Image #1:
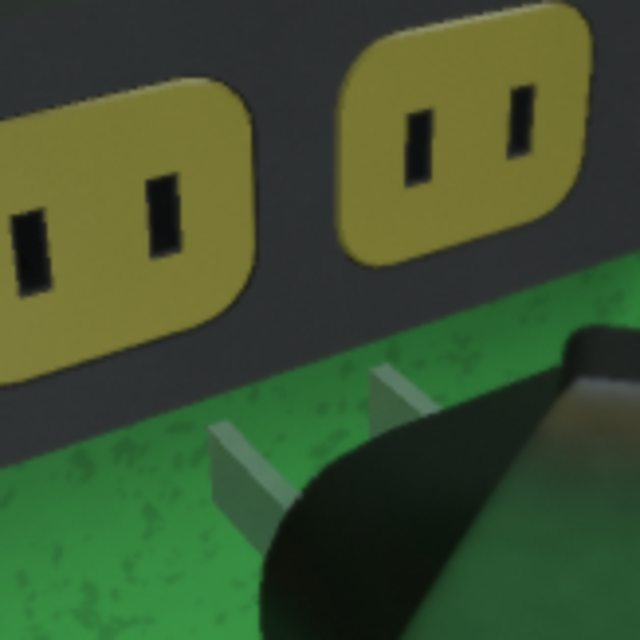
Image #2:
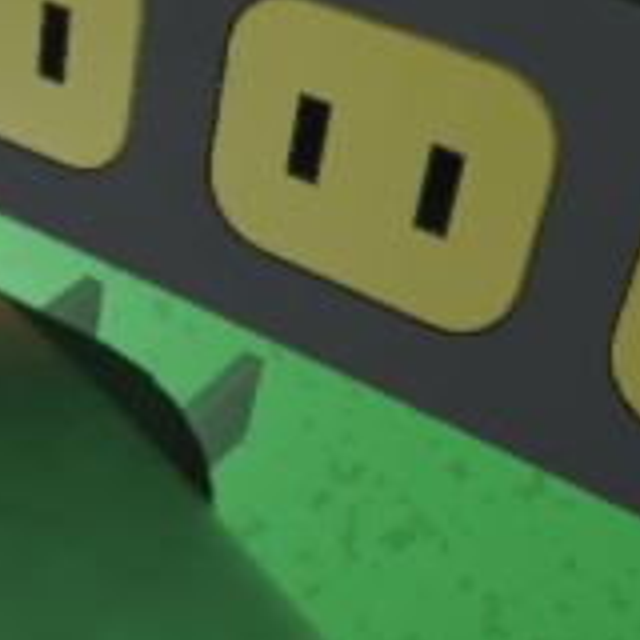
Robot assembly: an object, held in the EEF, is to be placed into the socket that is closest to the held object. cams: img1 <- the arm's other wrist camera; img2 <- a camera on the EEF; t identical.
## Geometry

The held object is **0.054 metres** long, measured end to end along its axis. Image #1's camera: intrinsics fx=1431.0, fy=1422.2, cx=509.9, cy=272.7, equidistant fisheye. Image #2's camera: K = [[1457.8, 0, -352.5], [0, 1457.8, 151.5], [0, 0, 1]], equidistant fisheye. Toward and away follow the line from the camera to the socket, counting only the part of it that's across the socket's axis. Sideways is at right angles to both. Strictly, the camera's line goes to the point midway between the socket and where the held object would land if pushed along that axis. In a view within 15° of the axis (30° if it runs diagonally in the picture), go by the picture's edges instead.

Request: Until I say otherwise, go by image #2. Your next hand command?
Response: It's lined up and straight, so push it straight in.
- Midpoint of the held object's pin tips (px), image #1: (298, 429)
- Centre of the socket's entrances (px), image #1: (98, 234)
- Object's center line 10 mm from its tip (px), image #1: (378, 506)
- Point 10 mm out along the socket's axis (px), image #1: (147, 284)
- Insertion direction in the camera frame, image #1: [-0.61, -0.42, 0.67]
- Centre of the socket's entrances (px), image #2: (372, 164)
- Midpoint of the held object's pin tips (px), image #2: (169, 351)
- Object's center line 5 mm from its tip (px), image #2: (129, 385)
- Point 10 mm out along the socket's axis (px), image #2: (324, 210)
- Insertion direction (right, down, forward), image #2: [0.75, -0.35, 0.56]
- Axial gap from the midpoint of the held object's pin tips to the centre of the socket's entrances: 34 mm
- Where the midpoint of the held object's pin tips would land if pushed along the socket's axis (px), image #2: (372, 168)
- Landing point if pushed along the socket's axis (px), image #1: (98, 231)
